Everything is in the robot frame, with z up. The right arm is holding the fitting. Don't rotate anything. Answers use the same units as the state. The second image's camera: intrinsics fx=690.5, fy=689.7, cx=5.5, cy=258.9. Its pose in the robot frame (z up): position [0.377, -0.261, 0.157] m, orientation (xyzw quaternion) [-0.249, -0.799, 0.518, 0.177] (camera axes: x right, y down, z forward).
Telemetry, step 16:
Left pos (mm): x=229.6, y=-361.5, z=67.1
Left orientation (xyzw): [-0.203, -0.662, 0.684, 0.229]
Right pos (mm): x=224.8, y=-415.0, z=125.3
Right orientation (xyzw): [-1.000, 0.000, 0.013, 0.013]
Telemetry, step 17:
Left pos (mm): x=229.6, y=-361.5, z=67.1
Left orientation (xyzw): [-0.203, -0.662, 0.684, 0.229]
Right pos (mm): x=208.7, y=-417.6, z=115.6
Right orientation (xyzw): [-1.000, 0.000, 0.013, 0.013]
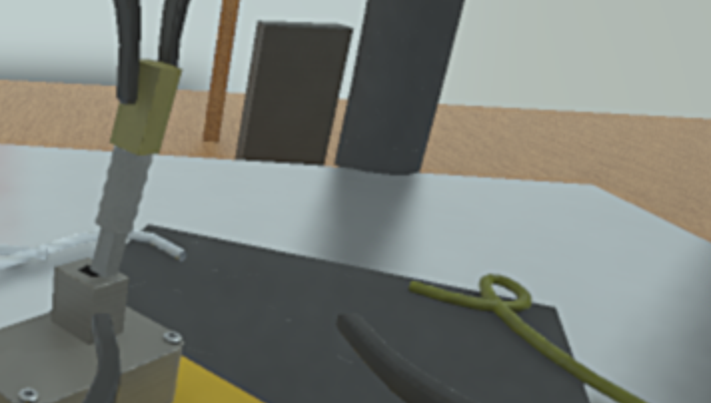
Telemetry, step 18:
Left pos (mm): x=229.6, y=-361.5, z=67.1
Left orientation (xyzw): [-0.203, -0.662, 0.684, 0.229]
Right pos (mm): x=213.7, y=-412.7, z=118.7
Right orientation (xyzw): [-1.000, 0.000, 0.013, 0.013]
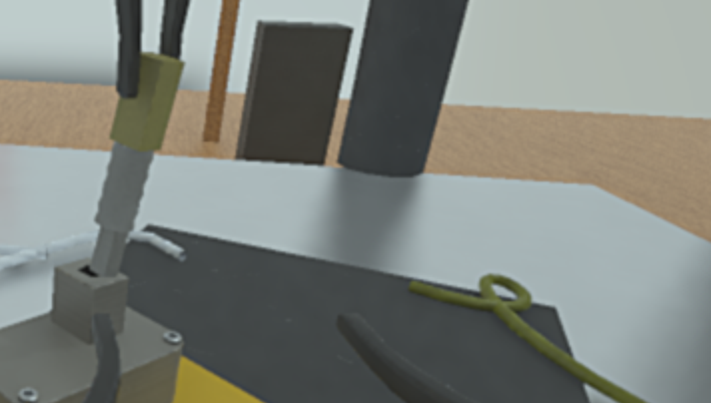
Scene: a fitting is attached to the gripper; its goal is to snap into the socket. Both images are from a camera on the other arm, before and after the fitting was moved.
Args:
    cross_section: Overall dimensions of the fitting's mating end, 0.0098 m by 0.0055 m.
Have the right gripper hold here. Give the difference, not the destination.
x=0.0, y=0.0, z=0.0
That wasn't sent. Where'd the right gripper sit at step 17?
x=208.7, y=-417.6, z=115.6
